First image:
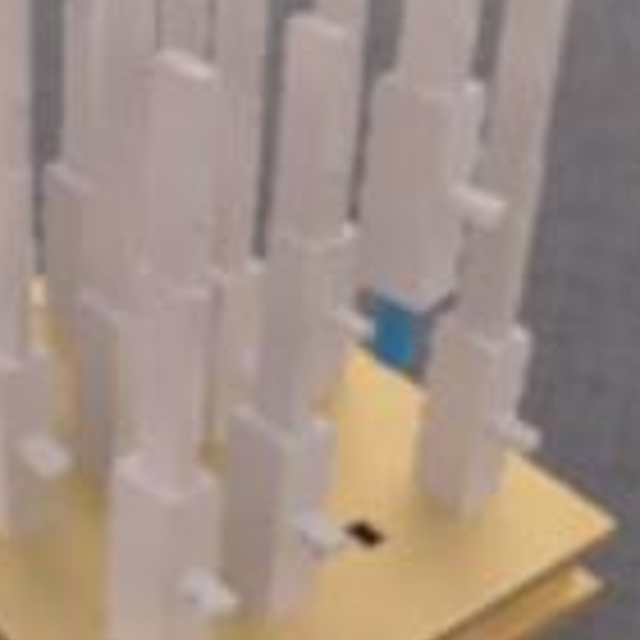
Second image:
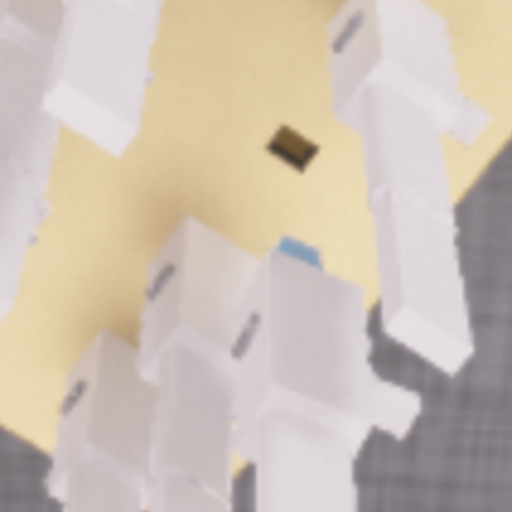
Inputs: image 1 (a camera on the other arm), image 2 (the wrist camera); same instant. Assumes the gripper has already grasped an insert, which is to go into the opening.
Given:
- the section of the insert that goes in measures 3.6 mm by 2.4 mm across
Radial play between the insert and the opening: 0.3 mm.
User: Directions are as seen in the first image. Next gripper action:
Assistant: Turn the insert 10° clockwise, as seen from its back end. Then slide it straight in.
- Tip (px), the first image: [391, 363]
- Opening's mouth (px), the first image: [365, 534]
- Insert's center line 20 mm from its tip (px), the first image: [416, 196]
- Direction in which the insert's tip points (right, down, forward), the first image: [-0.05, 0.77, 0.63]
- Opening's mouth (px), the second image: [292, 148]
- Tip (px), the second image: [296, 252]
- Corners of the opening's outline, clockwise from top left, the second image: [283, 125], [318, 149], [301, 171], [266, 148]
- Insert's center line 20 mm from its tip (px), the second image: [300, 360]
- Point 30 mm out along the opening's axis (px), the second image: [295, 284]
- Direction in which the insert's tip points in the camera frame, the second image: [-0.04, -0.52, 0.85]
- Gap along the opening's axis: 24 mm
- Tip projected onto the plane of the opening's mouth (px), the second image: [294, 149]
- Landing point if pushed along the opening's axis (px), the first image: [366, 535]
